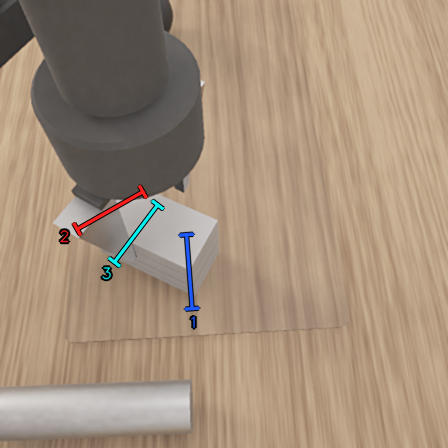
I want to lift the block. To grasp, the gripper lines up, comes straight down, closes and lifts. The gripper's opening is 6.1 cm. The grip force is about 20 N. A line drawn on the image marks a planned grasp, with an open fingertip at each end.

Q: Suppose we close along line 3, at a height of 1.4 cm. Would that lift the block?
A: Yes.
